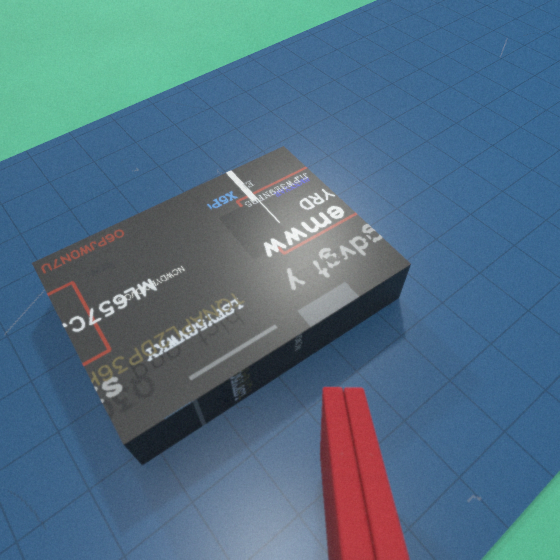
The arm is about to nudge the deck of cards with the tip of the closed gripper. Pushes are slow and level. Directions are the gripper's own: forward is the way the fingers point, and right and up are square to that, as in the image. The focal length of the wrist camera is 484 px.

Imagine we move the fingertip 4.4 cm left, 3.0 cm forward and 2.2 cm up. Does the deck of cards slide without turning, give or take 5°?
No.

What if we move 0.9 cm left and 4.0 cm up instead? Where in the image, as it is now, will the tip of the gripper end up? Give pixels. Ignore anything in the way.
(310, 271)
